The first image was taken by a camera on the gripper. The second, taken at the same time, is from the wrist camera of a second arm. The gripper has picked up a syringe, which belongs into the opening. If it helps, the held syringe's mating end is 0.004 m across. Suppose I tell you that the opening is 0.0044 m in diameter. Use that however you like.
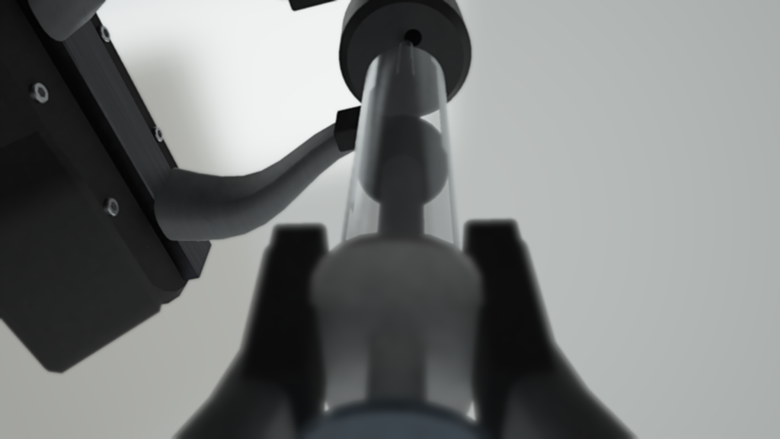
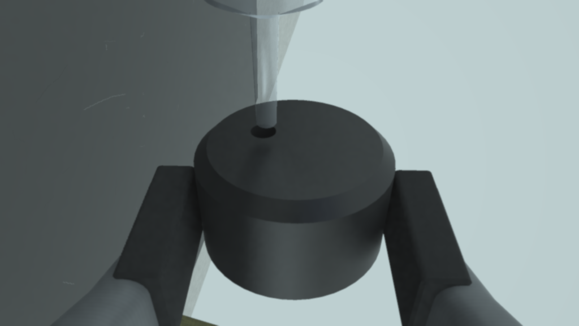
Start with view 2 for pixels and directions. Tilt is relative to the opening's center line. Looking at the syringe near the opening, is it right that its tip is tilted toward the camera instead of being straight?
No
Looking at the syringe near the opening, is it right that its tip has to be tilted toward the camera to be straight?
Yes
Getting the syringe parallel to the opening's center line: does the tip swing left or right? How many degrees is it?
0°
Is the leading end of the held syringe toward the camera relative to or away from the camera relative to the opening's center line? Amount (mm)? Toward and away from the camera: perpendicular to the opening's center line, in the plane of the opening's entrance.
Toward, 2.0 mm
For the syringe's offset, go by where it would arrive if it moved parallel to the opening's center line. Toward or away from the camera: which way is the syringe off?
Toward the camera
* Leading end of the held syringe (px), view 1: (406, 46)
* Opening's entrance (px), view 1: (412, 37)
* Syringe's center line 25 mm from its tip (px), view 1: (404, 92)
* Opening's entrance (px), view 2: (263, 131)
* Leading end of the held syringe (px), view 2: (266, 122)
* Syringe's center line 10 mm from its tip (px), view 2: (265, 66)
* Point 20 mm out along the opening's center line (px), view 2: (260, 13)
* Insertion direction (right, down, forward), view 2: [-0.02, 0.80, 0.60]
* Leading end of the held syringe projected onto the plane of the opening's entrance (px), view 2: (266, 137)
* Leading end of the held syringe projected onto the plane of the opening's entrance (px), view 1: (405, 42)
